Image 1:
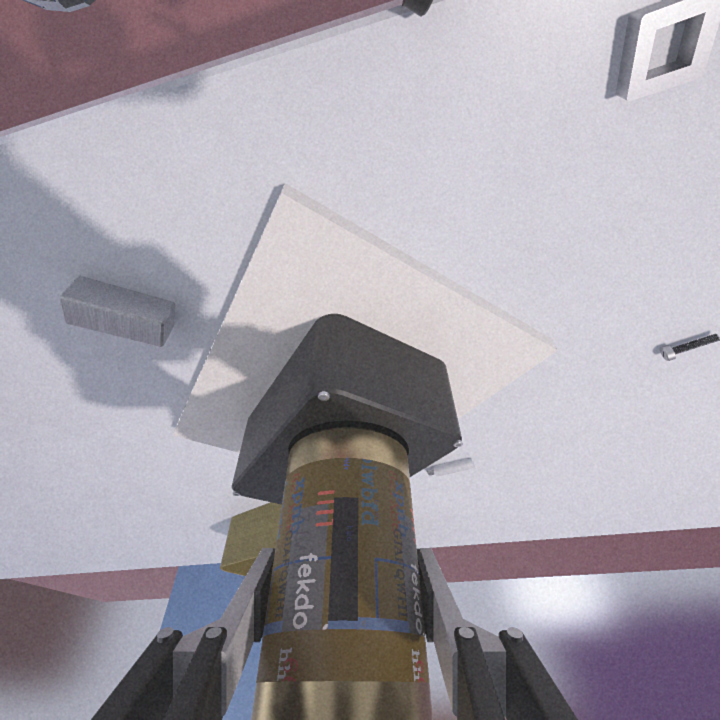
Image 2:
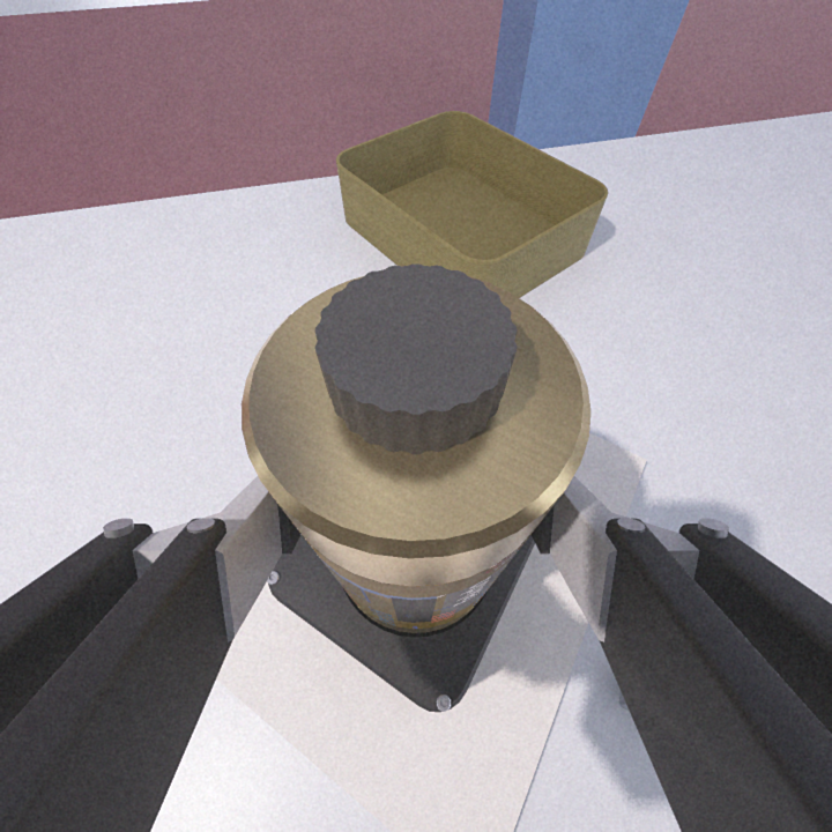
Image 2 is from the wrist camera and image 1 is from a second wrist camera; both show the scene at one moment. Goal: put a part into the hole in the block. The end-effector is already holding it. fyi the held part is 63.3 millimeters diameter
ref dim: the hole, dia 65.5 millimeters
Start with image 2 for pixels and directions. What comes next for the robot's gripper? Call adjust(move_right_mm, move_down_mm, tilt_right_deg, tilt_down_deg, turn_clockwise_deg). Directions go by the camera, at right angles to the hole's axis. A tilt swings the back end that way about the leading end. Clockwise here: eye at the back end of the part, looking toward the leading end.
adjust(-0.1, 0.0, 0, 0, 0)
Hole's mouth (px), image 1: (348, 453)
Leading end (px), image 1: (348, 456)
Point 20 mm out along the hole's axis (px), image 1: (348, 489)
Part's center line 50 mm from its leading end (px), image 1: (346, 558)
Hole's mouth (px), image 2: (415, 548)
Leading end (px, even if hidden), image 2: (415, 547)
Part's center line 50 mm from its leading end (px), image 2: (415, 504)
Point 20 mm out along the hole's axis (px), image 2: (415, 534)
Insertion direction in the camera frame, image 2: [0.00, 0.54, 0.84]
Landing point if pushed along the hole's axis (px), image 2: (416, 548)
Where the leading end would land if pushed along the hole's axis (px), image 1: (348, 453)
